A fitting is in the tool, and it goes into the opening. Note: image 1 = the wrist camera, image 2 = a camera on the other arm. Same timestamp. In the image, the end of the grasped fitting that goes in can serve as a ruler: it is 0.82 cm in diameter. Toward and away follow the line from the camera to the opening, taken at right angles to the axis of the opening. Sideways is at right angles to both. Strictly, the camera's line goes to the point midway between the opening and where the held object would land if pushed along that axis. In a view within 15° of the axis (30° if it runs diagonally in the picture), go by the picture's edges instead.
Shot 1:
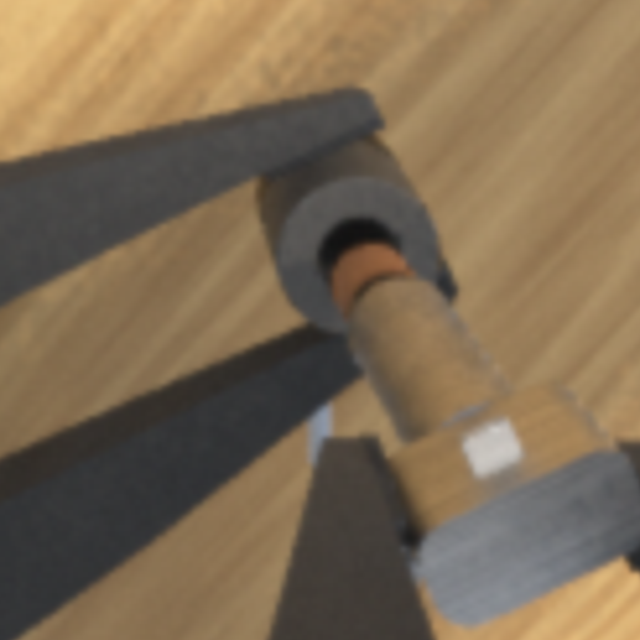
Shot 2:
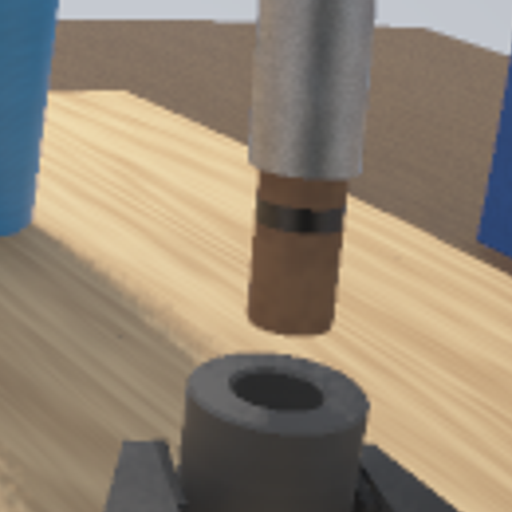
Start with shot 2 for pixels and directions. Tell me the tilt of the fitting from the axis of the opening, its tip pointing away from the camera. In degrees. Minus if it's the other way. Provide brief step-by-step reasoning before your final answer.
Tip at x=289, y=322
20 mm back along its center line: x=309, y=110
If it were straight, that would be at x=314, y=113
The difference has a component of 2.7 px further from the camera
At about 2.47 px/mm, that's 2.7 / 2.47 = 1.1 mm
Its back end leans asin(1.1 / 20) = 3° that way, so its tip points nearer to the camera
Answer: -3

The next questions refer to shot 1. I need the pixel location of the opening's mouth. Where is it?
x=359, y=258

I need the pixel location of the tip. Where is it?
x=369, y=281

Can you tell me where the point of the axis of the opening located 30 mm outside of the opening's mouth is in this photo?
x=407, y=367

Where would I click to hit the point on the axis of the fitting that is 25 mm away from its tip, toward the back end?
x=425, y=367

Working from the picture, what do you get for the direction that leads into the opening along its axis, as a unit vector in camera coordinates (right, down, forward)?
[-0.05, -0.46, 0.89]

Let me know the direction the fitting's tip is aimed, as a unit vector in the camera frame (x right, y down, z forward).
[-0.10, -0.43, 0.90]

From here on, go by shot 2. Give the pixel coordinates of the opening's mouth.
x=279, y=388

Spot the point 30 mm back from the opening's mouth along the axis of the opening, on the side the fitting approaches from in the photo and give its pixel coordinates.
x=316, y=78

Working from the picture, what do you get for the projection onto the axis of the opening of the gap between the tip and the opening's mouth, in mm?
6.8

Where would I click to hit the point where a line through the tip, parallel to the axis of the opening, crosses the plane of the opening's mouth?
x=280, y=388

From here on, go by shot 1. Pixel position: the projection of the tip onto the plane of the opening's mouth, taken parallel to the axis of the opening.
x=360, y=260

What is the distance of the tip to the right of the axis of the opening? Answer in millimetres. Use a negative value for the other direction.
0.0
